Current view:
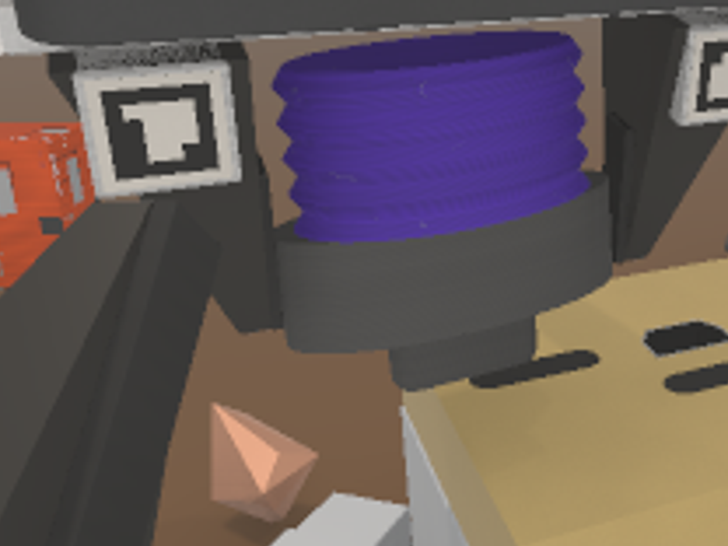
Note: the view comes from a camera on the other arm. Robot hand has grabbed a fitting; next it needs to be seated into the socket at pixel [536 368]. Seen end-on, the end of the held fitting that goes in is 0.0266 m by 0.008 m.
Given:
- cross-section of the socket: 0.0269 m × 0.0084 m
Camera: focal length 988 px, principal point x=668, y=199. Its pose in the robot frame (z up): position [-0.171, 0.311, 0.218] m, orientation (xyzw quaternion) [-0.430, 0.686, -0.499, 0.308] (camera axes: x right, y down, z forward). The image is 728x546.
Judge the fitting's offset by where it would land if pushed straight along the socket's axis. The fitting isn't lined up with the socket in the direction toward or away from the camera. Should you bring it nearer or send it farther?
Farther
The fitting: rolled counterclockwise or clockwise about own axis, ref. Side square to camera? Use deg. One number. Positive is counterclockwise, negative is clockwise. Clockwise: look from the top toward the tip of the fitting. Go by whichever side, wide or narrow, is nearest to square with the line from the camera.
15
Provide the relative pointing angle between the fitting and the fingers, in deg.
10
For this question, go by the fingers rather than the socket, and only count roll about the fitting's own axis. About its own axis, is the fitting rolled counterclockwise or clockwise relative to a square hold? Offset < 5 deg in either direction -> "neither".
neither
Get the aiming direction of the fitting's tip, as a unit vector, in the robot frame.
[0.01, -0.04, -1.00]
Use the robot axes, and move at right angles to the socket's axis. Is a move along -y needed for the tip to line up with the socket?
Yes
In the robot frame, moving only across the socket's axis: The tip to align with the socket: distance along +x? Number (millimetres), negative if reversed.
11.4
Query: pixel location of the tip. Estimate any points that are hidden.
x=467, y=367
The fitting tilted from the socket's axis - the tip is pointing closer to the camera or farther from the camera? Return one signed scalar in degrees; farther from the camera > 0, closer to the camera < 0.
1
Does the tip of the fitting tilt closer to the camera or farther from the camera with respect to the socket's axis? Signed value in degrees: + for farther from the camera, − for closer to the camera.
1
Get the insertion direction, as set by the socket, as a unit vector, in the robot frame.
[0.00, 0.00, -1.00]
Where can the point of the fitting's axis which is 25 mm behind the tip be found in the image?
x=453, y=238
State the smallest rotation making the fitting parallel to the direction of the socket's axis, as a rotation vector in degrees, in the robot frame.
[2, 1, 0]
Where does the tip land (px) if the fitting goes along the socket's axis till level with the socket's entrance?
x=470, y=413
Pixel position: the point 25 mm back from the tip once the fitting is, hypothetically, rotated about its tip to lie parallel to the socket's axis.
x=458, y=236
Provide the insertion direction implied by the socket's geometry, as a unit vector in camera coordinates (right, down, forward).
[-0.01, 0.95, 0.31]
